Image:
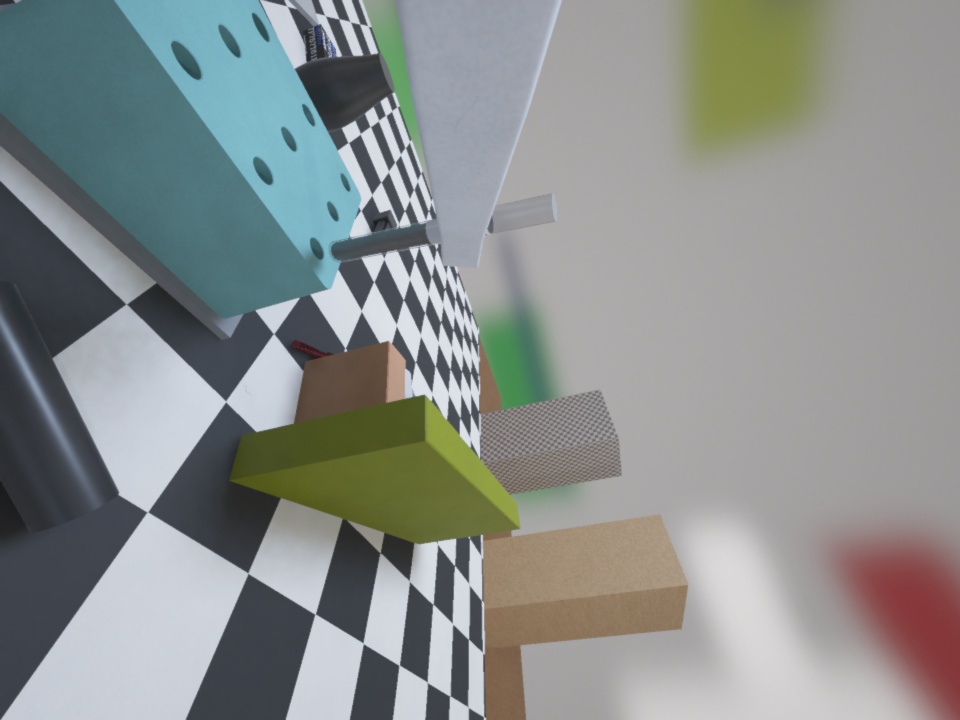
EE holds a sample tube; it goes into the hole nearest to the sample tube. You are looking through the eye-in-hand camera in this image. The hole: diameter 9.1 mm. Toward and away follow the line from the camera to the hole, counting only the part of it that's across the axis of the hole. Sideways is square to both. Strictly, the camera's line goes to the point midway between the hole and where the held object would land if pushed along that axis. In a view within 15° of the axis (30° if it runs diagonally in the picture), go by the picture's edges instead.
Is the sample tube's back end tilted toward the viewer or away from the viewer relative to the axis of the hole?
toward

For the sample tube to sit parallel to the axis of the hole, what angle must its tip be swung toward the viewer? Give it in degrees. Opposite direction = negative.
14.9

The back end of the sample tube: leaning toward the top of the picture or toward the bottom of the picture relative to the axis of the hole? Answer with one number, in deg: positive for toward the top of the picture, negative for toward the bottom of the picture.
-3.8

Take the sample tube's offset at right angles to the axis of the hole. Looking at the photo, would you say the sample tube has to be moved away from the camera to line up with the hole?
Yes

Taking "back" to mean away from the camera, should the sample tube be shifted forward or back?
back

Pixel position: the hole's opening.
[317, 248]

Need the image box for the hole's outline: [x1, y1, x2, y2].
[310, 237, 324, 259]

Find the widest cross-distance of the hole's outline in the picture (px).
24 px

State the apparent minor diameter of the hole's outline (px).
10 px

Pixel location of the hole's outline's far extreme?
[322, 247]

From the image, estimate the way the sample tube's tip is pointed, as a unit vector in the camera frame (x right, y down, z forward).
[-0.93, 0.05, 0.37]

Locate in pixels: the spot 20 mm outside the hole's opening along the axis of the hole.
[361, 234]

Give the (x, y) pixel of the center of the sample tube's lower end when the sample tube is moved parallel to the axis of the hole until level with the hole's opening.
[318, 257]

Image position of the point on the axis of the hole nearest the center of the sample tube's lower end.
[334, 243]

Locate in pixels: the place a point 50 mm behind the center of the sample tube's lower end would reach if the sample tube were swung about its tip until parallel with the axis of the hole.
[452, 216]
